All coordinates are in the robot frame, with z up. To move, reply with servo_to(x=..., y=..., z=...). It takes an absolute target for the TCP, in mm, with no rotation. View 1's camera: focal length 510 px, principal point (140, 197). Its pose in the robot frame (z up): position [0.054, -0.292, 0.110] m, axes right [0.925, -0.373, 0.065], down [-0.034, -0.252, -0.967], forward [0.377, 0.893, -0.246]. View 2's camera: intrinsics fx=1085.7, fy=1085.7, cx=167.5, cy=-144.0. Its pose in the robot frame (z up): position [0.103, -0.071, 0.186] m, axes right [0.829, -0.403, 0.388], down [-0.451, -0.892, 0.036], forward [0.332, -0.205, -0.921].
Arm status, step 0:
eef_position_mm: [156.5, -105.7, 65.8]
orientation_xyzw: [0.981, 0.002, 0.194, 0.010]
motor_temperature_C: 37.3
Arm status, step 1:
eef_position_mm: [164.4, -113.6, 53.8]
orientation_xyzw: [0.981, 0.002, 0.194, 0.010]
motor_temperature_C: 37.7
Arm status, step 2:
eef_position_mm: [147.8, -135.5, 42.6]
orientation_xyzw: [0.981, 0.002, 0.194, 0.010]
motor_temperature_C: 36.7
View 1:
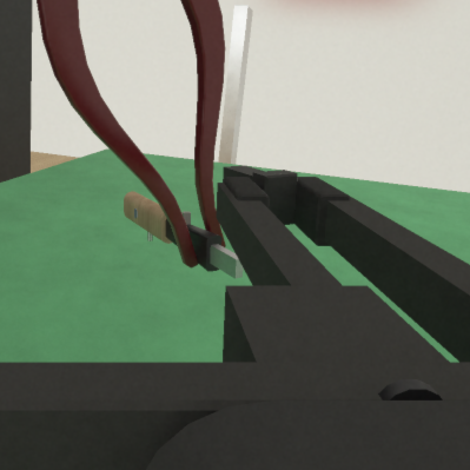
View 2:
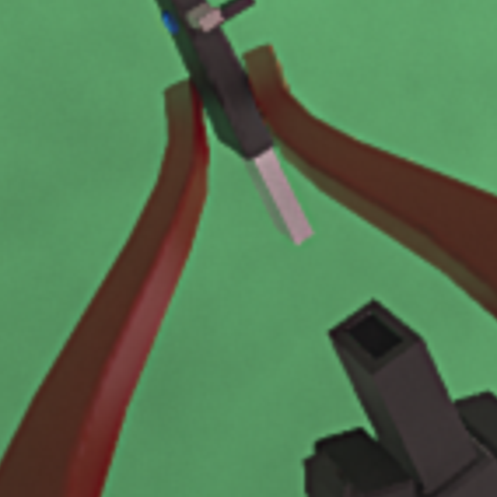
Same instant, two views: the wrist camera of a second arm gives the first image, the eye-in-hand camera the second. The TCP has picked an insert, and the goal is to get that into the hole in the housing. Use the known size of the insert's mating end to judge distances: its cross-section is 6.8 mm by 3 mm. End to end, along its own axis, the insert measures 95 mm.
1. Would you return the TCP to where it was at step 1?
servo_to(x=164.4, y=-113.6, z=53.8)

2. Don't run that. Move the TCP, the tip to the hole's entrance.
servo_to(x=142.3, y=-134.6, z=71.0)
